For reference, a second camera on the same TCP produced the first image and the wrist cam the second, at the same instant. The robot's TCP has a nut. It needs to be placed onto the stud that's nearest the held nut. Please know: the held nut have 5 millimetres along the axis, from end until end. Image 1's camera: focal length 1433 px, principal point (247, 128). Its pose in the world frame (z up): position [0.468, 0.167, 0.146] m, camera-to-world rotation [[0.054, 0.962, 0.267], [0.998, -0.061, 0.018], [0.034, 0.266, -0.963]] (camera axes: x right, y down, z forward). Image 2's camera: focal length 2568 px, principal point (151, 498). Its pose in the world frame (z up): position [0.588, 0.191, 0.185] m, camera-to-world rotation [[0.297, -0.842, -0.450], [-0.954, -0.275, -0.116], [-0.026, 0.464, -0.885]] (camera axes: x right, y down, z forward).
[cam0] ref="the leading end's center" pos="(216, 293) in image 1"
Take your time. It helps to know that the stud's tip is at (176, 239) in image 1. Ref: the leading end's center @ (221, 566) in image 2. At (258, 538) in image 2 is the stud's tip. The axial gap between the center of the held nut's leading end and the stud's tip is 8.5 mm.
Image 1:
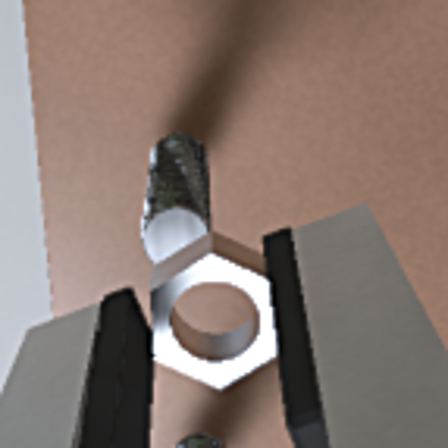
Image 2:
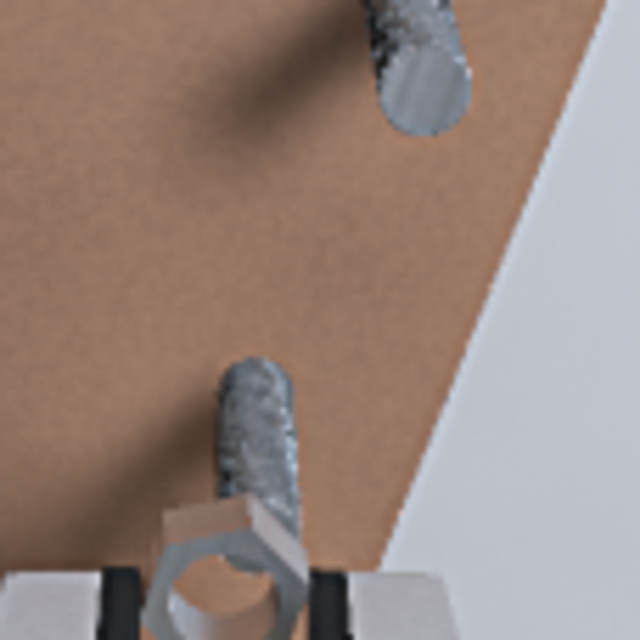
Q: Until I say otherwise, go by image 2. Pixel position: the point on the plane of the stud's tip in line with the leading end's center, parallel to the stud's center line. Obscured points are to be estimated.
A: (221, 504)

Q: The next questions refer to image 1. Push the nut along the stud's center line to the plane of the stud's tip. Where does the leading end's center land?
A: (214, 255)

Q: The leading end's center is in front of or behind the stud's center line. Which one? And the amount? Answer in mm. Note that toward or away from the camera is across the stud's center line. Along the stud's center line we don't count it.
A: behind, 1.5 mm

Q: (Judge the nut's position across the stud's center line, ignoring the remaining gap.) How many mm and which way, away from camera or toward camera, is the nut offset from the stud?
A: 1.5 mm away from the camera.

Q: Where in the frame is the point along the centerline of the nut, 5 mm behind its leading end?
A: (215, 321)

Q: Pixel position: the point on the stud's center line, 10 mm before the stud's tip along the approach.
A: (174, 283)

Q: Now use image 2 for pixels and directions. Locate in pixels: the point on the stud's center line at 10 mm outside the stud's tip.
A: (260, 613)

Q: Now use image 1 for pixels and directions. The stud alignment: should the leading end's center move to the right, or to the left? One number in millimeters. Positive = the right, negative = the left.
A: -3.3

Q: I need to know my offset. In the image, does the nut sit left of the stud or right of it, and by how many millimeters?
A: Right of it, 3.3 mm
